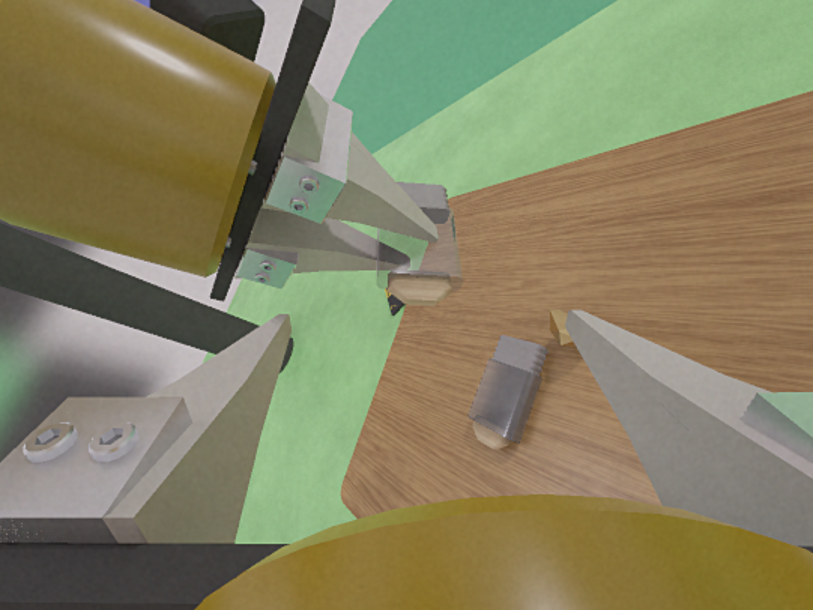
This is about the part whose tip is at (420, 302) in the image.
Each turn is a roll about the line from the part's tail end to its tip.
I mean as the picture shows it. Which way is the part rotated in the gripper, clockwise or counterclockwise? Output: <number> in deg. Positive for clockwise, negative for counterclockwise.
-25
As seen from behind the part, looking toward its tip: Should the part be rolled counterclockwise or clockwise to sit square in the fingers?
counterclockwise
